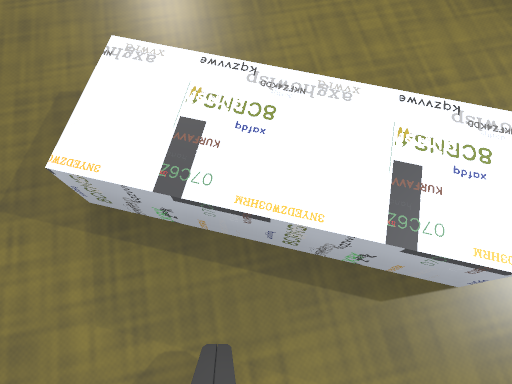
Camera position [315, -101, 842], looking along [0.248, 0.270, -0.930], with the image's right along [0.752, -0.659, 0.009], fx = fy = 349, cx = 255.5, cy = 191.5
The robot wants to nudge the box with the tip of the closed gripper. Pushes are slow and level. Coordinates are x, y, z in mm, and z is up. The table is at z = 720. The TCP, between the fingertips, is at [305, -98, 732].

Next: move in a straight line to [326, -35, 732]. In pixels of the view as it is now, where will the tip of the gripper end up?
[150, 156]

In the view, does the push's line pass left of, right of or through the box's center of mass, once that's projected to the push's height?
Left of it

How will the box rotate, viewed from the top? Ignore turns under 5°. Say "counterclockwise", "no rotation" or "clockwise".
clockwise

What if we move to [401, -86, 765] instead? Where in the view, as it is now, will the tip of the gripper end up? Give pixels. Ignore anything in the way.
[451, 69]
